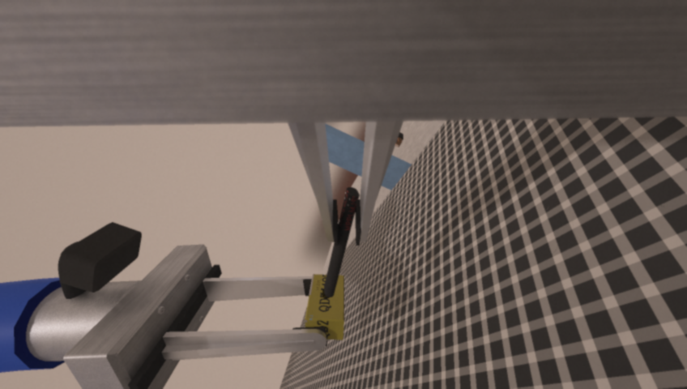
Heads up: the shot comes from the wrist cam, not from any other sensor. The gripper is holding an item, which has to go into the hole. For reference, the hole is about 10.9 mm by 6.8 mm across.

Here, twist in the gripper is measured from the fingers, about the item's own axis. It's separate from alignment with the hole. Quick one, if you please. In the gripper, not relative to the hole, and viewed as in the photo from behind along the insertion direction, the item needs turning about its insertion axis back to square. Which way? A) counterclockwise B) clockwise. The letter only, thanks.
B
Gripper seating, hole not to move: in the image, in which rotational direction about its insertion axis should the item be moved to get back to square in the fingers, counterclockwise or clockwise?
Clockwise
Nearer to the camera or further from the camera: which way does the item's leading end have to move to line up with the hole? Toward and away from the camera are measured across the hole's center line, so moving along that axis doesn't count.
further
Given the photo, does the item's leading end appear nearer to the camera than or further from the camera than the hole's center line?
nearer
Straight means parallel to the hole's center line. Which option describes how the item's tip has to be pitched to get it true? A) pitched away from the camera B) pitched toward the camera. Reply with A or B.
B
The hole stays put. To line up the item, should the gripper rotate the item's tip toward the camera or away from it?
Rotate the tip 5.1° toward the camera.
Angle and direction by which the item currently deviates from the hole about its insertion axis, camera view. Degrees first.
12.1° counterclockwise
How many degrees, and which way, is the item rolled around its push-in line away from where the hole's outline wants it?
12.1° counterclockwise.
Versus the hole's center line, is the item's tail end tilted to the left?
no
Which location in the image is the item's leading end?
[328, 291]
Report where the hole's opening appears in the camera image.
[326, 293]
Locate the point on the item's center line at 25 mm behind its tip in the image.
[336, 260]
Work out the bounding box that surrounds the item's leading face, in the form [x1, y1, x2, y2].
[323, 285, 333, 297]
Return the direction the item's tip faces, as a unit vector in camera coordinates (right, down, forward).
[-0.20, 0.87, 0.45]
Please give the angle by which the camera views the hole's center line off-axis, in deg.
47.9
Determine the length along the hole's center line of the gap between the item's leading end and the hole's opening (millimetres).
29
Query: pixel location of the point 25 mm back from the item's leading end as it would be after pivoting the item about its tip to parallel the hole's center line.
[330, 257]
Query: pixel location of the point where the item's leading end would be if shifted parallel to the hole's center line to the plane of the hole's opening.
[327, 326]
